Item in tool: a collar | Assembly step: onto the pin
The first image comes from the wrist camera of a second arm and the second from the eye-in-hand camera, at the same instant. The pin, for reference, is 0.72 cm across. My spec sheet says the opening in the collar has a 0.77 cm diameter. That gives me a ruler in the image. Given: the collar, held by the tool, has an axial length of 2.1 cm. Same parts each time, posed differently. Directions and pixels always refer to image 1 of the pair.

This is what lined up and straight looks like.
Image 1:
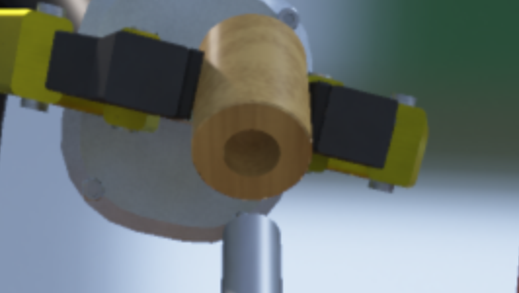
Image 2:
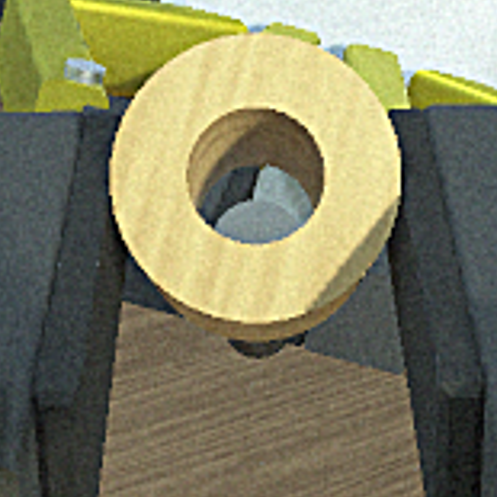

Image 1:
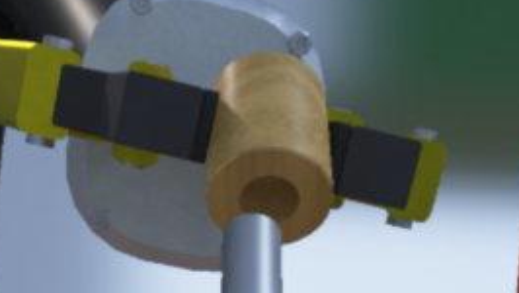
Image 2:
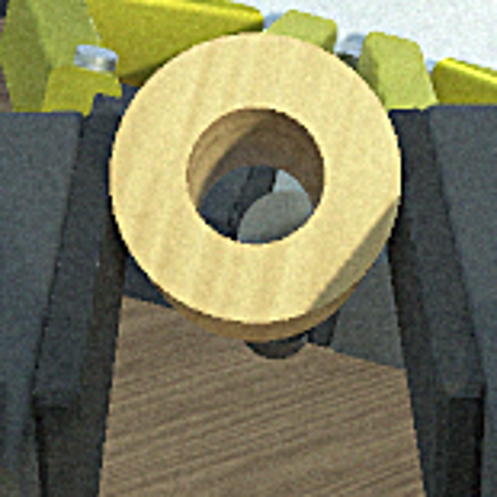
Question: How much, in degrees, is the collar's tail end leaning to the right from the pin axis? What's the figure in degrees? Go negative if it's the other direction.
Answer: 0
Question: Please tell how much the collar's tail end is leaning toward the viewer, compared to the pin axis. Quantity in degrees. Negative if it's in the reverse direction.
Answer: 0
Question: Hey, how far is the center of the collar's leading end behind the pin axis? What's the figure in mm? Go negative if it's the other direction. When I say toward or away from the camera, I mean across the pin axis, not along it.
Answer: +0.1
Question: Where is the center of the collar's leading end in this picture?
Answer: (269, 200)

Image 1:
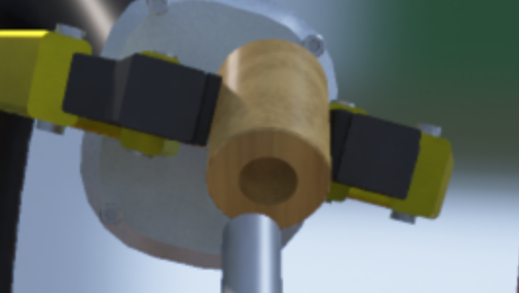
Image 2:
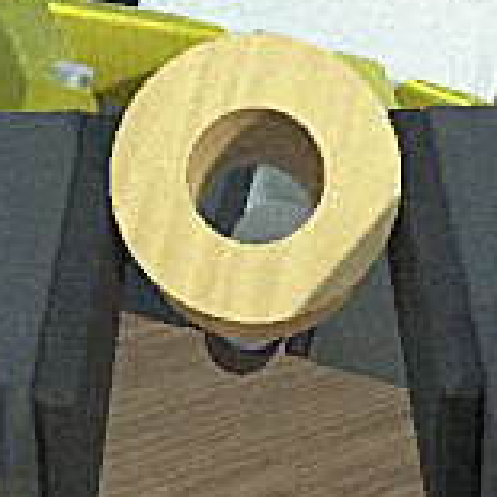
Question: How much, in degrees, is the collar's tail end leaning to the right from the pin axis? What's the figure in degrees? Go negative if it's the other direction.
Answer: +2
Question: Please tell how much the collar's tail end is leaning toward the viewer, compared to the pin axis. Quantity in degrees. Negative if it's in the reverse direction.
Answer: -1
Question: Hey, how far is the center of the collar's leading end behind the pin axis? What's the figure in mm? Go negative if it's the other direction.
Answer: -0.1
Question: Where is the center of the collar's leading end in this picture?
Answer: (268, 181)

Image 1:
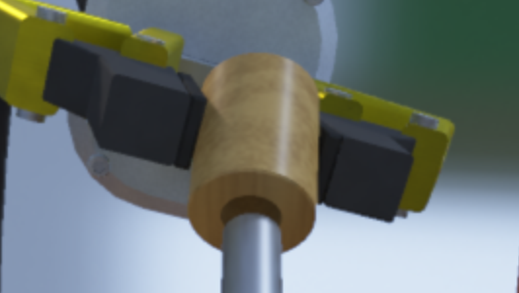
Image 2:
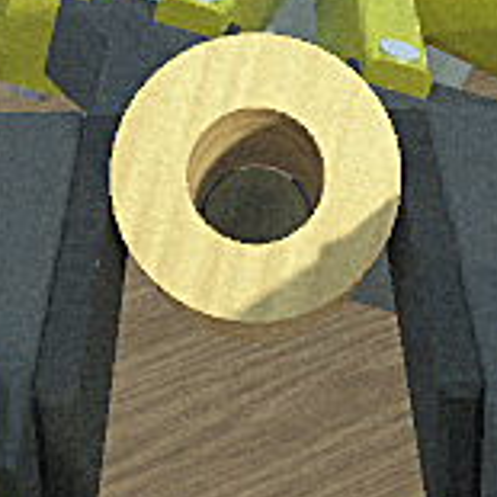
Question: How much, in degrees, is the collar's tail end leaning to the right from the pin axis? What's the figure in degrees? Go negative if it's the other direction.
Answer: +3
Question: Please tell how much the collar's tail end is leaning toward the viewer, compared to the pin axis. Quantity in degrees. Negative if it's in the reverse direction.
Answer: +7
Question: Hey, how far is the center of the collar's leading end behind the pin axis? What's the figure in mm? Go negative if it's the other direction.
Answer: +0.1
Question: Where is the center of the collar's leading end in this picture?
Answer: (251, 217)

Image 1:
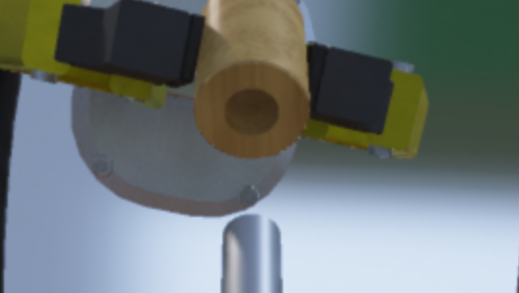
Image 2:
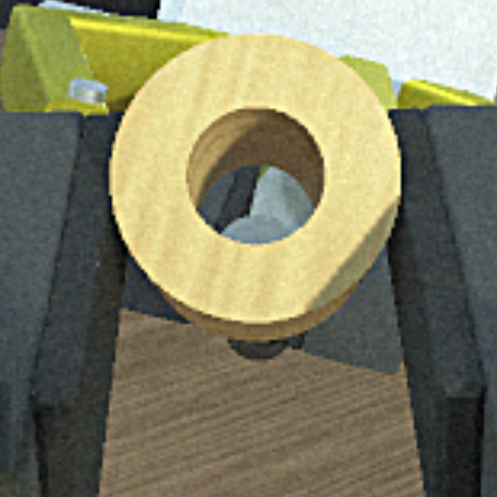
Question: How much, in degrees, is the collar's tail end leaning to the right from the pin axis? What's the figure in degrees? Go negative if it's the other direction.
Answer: 0
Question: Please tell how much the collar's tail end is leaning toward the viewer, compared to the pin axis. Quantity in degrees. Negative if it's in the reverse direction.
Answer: 0
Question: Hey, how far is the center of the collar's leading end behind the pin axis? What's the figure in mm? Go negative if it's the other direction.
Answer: 0.0
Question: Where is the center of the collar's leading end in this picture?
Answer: (251, 112)
